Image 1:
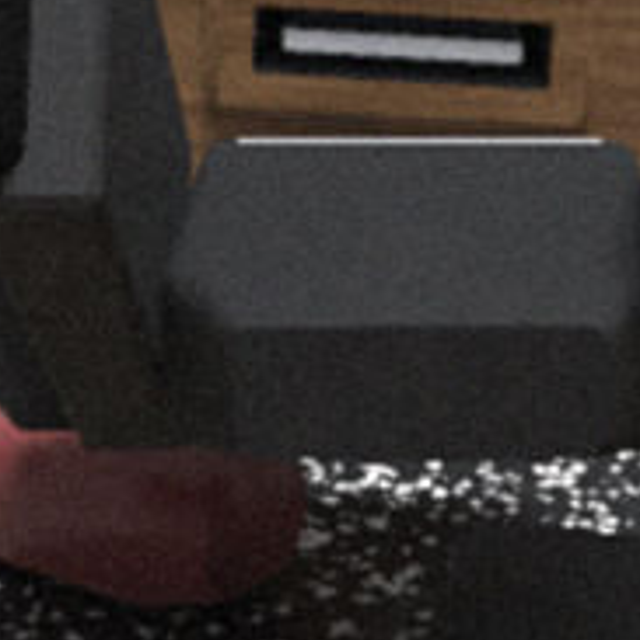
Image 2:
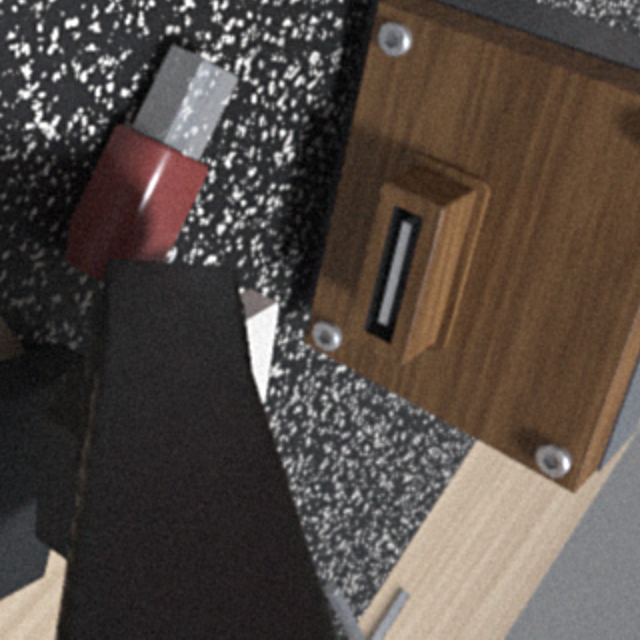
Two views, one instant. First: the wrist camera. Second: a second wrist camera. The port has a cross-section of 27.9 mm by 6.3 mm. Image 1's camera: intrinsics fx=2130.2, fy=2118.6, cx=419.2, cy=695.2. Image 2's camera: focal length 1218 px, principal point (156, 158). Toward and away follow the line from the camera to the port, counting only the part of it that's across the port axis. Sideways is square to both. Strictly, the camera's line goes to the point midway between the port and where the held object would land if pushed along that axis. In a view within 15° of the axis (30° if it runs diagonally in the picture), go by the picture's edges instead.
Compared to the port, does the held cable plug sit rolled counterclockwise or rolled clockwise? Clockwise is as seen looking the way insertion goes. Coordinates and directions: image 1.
Counterclockwise
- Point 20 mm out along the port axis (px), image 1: (401, 100)
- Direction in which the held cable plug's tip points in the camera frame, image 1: [0.00, -0.49, 0.87]
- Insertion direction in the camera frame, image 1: [0.00, -0.49, 0.87]
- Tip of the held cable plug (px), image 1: (419, 177)
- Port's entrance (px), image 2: (392, 276)
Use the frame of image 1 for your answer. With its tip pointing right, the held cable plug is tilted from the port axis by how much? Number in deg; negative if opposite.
-0.1
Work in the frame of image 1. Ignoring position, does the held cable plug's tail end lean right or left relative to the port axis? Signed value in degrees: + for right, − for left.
0.1
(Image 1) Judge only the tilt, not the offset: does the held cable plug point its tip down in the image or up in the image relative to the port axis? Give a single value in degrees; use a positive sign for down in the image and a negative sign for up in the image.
0.0
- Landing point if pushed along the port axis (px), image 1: (419, 51)
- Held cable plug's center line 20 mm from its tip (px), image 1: (419, 259)
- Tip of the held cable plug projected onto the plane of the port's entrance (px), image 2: (389, 282)
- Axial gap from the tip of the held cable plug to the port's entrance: 43 mm
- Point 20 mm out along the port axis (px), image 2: (334, 312)
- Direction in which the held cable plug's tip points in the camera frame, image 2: [0.65, -0.25, 0.72]
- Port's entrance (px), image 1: (402, 48)
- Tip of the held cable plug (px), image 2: (254, 367)
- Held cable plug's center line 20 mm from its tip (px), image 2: (176, 417)
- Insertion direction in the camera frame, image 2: [0.65, -0.25, 0.72]
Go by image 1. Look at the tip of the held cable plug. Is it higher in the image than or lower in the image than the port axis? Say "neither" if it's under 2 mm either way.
neither
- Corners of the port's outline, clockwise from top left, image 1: (253, 4), (555, 22), (549, 91), (251, 73)
